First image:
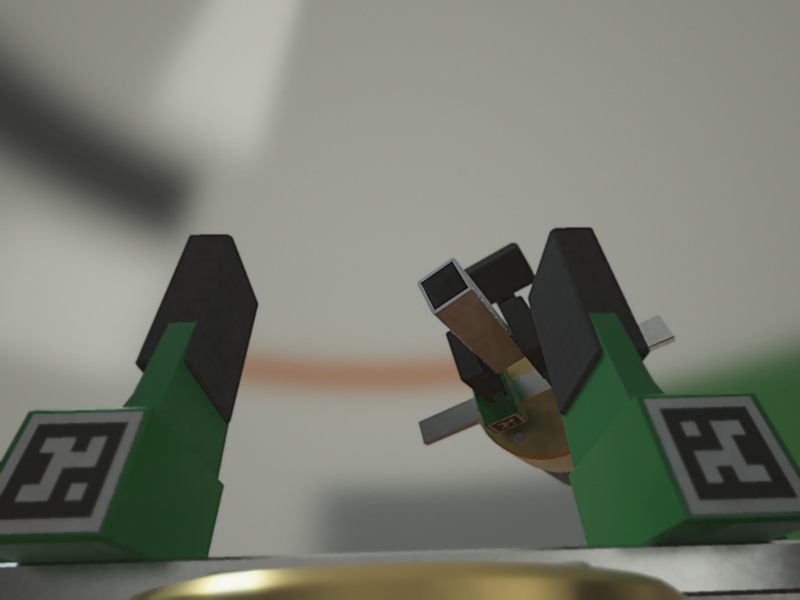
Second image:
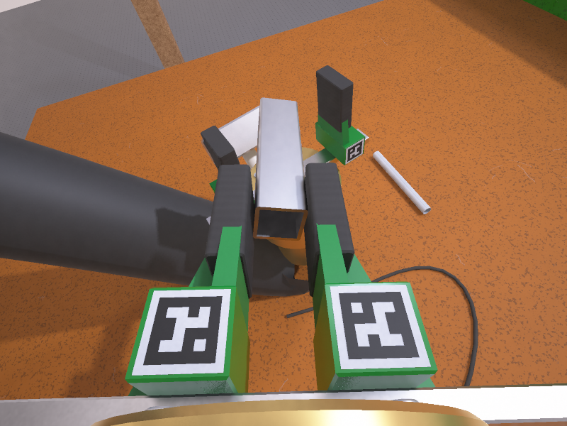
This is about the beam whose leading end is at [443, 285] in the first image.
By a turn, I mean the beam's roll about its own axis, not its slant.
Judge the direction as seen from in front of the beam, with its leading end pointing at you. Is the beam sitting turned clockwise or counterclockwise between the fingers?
Counterclockwise
